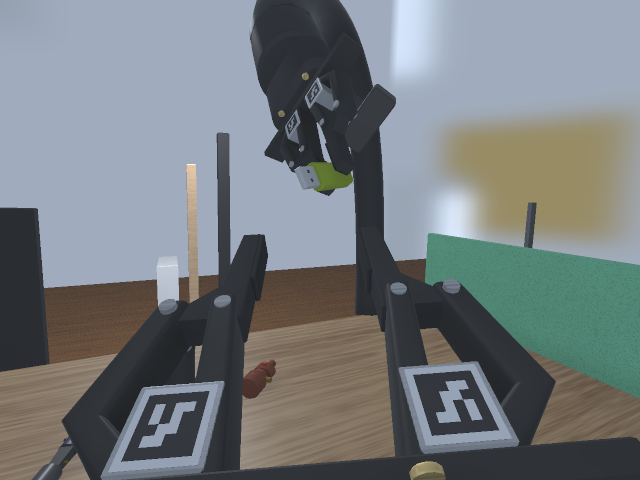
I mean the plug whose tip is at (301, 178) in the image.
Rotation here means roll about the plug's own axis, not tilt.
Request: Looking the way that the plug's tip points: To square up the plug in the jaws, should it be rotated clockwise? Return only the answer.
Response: yes
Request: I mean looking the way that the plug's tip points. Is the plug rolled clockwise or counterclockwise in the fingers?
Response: counterclockwise
